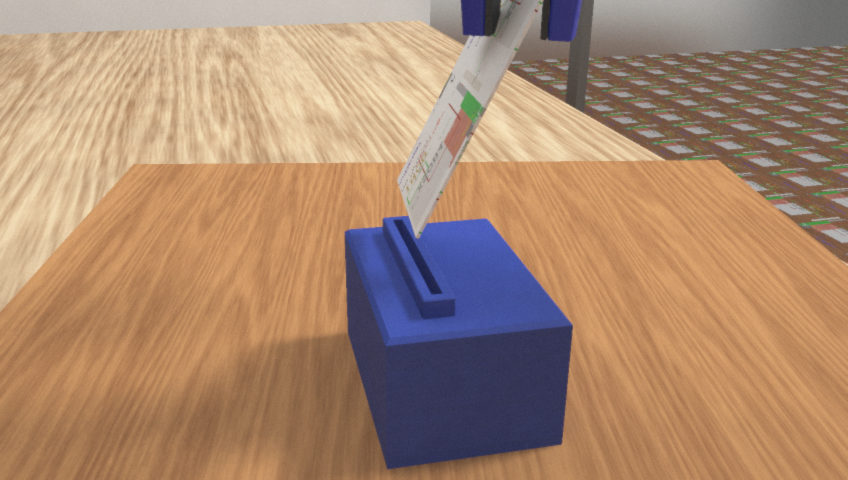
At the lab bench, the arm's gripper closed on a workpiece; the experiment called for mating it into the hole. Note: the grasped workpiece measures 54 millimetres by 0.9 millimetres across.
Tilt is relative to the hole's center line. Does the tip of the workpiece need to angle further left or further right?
Further right
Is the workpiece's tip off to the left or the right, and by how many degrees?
The left, 26°
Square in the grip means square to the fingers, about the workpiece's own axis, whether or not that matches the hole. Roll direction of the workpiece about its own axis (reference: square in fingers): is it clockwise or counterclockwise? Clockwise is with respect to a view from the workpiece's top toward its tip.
Counterclockwise
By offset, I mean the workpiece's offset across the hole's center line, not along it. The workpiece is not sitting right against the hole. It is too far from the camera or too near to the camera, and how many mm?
Too far from the camera, by 6.0 mm.
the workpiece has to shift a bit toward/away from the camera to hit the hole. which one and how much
toward, 6.0 mm
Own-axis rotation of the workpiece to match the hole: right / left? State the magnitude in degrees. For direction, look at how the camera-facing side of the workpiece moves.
6 degrees right
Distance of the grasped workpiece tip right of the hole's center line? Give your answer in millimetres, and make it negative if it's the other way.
-2.7
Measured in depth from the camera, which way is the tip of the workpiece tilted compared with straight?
Toward the camera
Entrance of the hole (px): [415, 253]
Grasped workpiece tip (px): [406, 207]
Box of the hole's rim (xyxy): [392, 219, 443, 294]
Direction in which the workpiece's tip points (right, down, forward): [-0.45, 0.85, 0.28]
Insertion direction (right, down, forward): [-0.01, 0.91, 0.40]
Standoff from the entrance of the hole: 12.8 mm
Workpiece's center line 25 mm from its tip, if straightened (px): [406, 127]
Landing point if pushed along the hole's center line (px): [406, 245]
